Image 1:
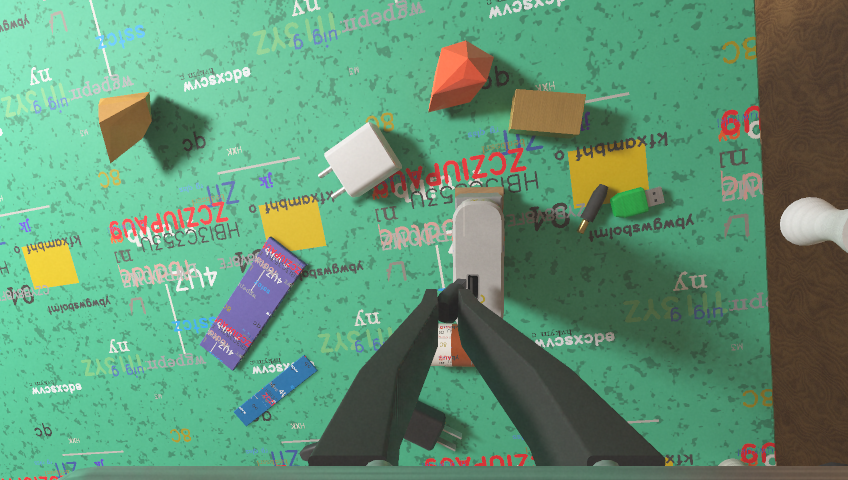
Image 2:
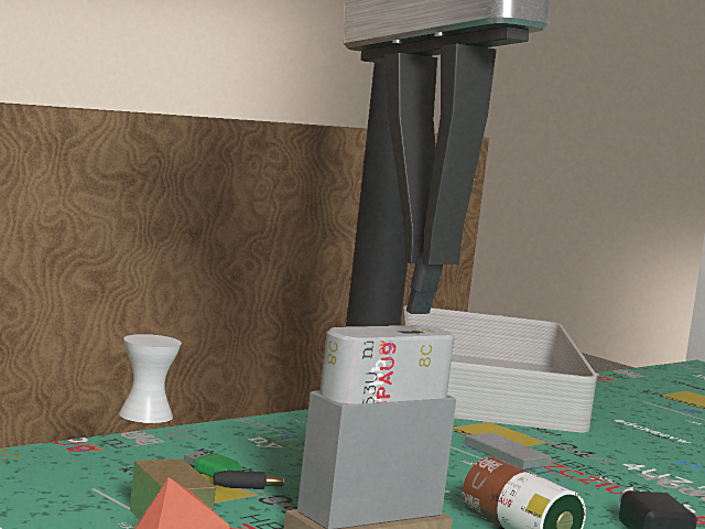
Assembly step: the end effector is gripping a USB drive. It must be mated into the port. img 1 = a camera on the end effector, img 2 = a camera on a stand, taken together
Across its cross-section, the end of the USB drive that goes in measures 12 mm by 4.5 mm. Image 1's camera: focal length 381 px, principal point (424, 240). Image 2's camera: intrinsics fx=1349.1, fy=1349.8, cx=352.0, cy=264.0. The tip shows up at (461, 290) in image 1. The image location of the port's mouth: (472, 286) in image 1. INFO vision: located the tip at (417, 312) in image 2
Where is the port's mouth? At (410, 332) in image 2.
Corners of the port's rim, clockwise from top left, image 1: (467, 275), (477, 275), (477, 298), (467, 298)
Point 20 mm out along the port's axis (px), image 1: (471, 298)
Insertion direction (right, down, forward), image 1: [0.15, -0.16, 0.98]
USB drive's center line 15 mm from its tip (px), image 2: (424, 284)
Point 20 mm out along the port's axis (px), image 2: (415, 293)
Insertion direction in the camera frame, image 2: [-0.11, 0.98, 0.14]
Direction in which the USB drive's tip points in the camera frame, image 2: [-0.21, 0.93, 0.29]
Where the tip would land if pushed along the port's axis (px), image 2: (415, 334)
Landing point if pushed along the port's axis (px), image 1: (462, 284)
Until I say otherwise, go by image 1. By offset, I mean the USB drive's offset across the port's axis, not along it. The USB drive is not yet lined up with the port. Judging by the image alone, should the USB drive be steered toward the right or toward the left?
Toward the right
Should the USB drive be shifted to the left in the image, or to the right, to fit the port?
It should be shifted to the right.
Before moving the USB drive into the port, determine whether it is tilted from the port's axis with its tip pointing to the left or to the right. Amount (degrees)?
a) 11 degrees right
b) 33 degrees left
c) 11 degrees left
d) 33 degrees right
a
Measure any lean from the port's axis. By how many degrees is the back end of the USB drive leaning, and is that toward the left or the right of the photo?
11°, toward the left.
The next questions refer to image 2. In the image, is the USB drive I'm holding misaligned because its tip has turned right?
No
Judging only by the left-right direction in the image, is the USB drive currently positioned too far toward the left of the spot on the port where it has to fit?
No
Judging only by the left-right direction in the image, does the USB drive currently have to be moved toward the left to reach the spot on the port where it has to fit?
Yes
